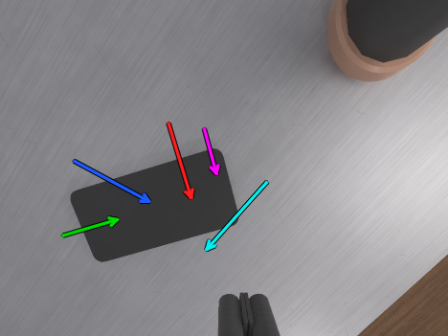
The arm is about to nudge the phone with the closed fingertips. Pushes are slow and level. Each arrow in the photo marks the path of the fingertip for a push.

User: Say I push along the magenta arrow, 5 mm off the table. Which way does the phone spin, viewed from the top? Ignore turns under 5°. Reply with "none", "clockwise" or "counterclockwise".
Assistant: clockwise
